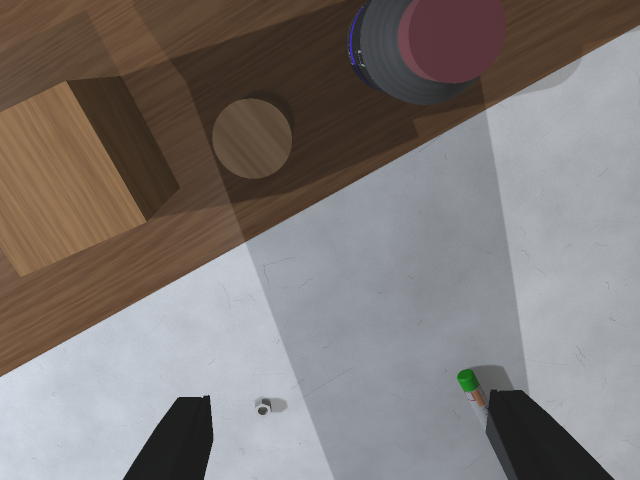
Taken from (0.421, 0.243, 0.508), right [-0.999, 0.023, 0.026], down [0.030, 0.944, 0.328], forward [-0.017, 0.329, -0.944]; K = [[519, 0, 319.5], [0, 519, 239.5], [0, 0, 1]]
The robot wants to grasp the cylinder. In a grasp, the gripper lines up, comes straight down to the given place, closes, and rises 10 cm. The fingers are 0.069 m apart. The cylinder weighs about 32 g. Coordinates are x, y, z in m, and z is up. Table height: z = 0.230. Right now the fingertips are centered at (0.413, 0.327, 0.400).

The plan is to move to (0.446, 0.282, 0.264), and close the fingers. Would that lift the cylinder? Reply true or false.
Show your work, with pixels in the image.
Open fingertips: (180, 147) and (328, 146)
Their height above the table: 0.034 m
Way in: clear.
The fingers overlap it by 0.031 m from their tips.
Width at the pads: 0.031 m
Once gripped, the pads press on it about 5° from head-on.
Weight: about 32 g
Center of mass: (259, 129), 0.008 m horizontally from the middle of where it's gripped
The pads can hold that.
Answer: true
